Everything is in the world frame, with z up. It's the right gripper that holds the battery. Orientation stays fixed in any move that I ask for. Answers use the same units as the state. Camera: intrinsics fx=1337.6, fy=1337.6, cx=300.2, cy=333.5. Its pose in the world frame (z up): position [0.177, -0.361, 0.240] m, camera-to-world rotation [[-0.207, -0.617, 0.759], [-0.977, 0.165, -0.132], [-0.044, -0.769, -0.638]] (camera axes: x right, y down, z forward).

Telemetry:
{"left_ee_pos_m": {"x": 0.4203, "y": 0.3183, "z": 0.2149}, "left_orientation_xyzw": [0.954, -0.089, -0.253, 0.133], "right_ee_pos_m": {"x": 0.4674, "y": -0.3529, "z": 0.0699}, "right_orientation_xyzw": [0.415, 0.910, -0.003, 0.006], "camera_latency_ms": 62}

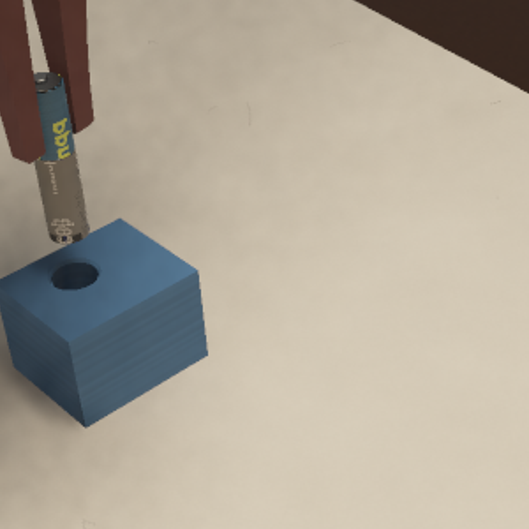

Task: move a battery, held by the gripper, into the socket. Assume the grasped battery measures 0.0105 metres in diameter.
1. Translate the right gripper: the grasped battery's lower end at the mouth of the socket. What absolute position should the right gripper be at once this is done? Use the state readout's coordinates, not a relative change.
{"x": 0.4670, "y": -0.3522, "z": 0.0572}

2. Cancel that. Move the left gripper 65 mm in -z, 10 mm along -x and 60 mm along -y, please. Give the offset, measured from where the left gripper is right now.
{"x": -0.0100, "y": -0.0600, "z": -0.0650}
